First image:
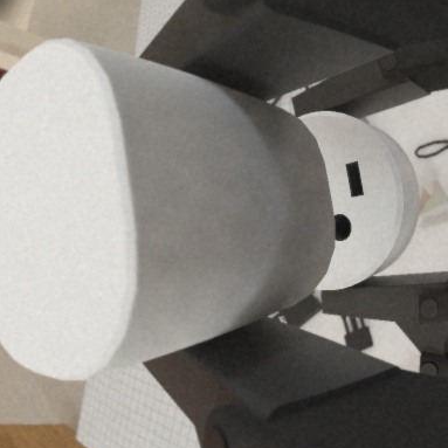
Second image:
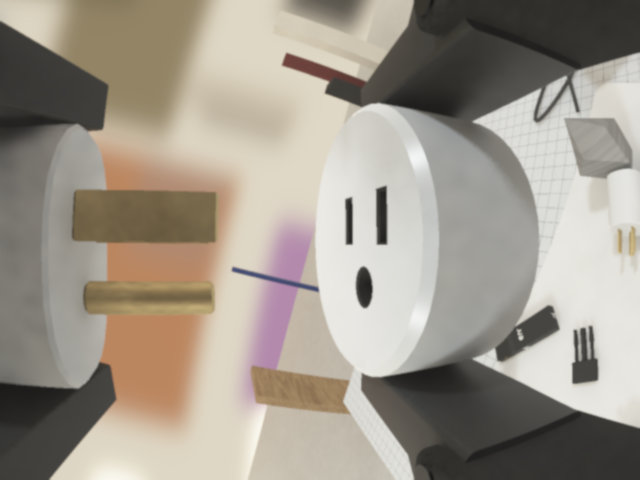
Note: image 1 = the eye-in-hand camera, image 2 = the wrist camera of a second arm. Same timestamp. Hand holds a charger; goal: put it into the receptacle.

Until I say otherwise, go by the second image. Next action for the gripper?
Swing the charger's tail end 4° to the far side, pivoting on its tip. Move the charger 1 mm toward the top of the picture. Then guide it straight in.
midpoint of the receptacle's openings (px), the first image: [336, 204]
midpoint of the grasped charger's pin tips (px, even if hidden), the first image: [294, 209]
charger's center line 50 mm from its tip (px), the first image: [113, 210]
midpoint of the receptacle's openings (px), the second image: [363, 250]
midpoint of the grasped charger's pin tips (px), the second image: [213, 257]
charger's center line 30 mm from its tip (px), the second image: [19, 255]
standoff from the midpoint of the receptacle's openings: 23 mm
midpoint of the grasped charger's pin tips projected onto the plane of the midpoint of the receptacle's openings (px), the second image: [364, 255]
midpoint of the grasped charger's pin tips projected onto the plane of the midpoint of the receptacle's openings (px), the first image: [337, 207]
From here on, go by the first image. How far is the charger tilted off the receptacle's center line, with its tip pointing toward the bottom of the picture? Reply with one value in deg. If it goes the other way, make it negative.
1
